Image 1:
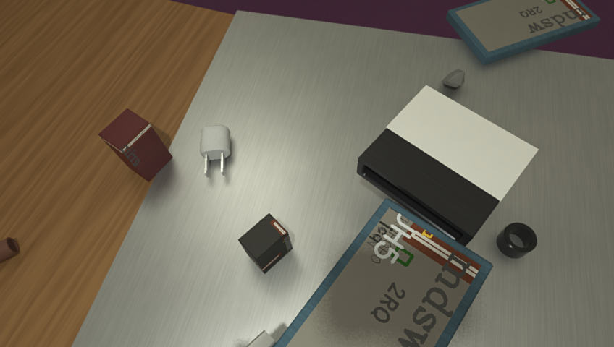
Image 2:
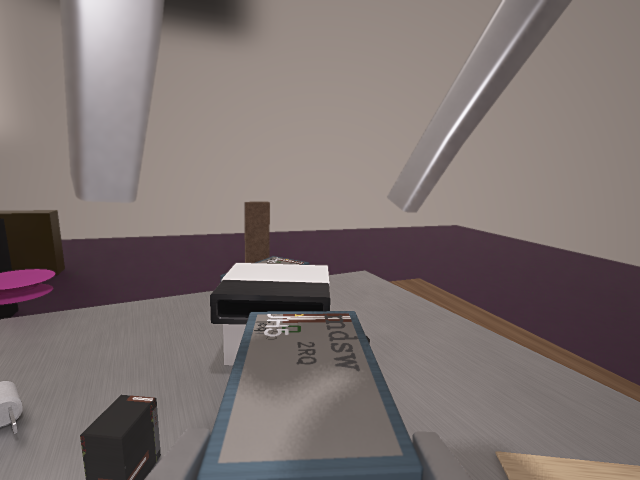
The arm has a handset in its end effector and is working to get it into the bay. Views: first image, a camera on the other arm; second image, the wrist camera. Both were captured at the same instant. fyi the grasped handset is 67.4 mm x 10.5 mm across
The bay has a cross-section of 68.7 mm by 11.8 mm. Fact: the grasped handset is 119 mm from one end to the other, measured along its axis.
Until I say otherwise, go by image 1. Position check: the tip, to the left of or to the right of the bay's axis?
Right
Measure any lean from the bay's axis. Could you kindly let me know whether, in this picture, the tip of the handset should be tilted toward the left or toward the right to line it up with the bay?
The tip should be tilted toward the right.
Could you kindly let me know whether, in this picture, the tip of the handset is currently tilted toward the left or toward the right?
The tip is tilted toward the left.
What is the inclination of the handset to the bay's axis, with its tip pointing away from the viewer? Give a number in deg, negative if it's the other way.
1
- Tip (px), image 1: (435, 231)
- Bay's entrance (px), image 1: (409, 202)
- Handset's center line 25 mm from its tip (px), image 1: (413, 266)
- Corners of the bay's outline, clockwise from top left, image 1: (363, 164), (463, 235), (457, 242), (362, 173)
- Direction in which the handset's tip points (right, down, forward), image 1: [0.62, -0.70, 0.36]
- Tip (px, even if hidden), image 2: (303, 318)
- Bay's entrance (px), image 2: (270, 310)
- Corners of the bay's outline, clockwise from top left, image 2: (217, 300), (323, 303), (322, 320), (217, 317)
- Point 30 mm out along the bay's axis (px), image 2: (262, 332)
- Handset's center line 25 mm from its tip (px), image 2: (304, 337)
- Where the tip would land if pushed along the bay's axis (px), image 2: (303, 315)
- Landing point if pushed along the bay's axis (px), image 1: (439, 226)
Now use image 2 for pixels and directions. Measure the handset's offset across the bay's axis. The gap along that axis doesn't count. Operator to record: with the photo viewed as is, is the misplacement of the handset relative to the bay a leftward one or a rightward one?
Rightward
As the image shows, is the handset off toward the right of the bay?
Yes
